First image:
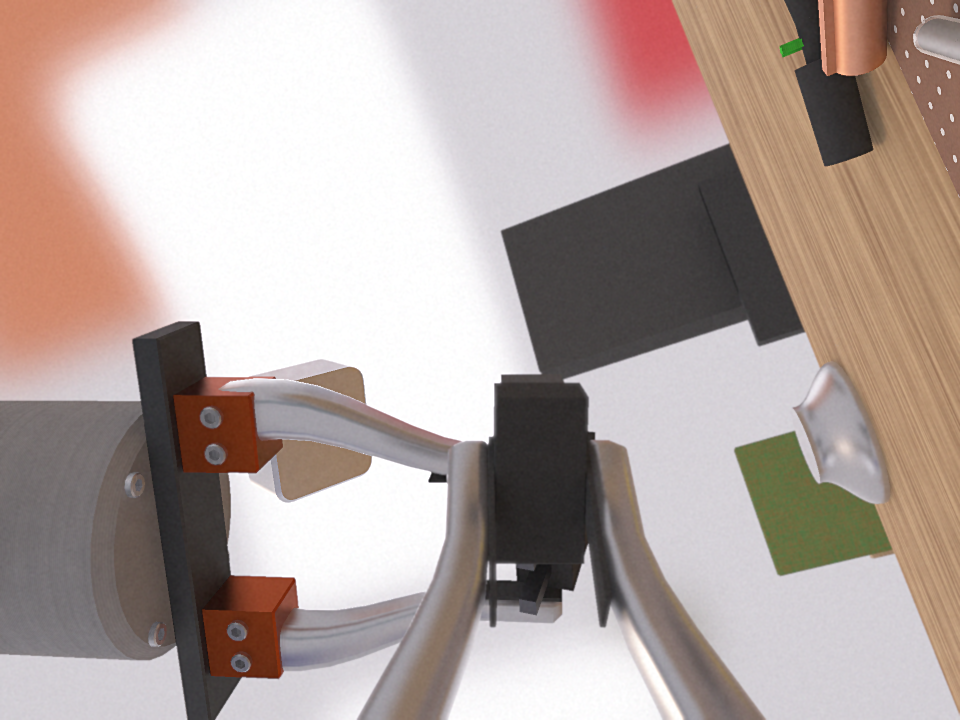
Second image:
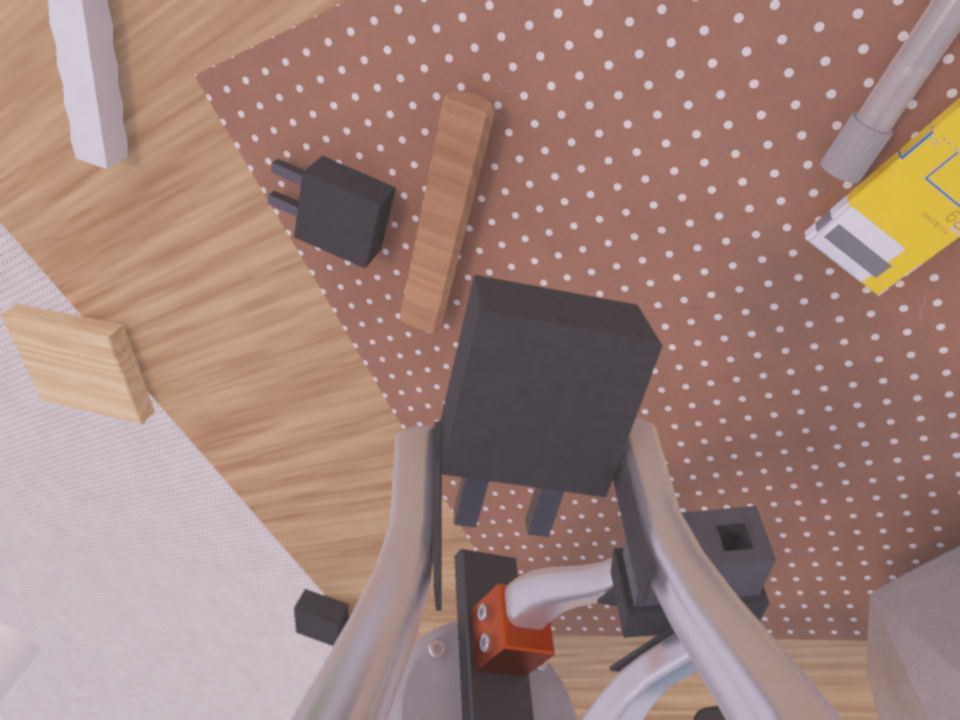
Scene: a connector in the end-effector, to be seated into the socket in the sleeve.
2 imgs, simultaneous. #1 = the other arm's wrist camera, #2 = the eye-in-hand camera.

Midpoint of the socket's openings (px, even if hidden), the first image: x=529, y=436
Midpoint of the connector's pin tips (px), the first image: x=526, y=585
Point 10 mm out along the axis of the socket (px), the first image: x=525, y=421
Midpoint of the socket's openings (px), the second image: x=700, y=538
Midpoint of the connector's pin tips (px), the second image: x=500, y=523
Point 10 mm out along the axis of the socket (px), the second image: x=710, y=507
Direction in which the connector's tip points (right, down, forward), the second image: [-0.22, 0.87, 0.45]
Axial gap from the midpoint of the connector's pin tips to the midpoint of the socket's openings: 0.010 m
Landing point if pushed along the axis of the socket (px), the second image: x=503, y=554
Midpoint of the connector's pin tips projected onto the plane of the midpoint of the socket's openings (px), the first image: x=529, y=611
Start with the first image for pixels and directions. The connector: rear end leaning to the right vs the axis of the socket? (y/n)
Yes
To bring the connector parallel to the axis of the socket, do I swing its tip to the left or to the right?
Right
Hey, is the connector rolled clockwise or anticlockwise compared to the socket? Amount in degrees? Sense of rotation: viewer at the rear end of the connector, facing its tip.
Clockwise, 2°
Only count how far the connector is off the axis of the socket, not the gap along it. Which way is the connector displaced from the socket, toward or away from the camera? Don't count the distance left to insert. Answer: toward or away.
away
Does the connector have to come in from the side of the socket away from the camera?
Yes
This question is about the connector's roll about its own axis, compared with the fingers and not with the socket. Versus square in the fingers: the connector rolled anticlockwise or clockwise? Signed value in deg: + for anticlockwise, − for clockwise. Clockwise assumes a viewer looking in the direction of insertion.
2
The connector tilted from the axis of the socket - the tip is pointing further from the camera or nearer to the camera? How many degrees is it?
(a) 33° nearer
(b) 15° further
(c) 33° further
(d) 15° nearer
b
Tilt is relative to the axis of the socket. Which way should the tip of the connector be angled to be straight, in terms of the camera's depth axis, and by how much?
Toward the camera, 15°
